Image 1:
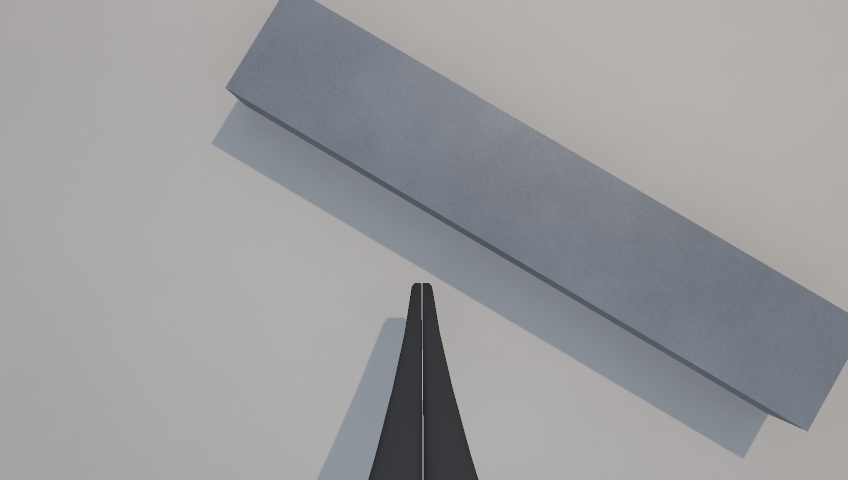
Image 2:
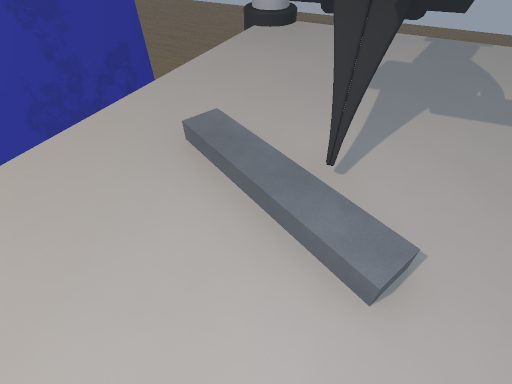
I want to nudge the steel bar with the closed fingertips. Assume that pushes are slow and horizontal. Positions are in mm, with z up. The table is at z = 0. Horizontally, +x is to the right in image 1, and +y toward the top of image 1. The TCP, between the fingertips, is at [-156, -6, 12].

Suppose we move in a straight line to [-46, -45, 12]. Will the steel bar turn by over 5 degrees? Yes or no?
No
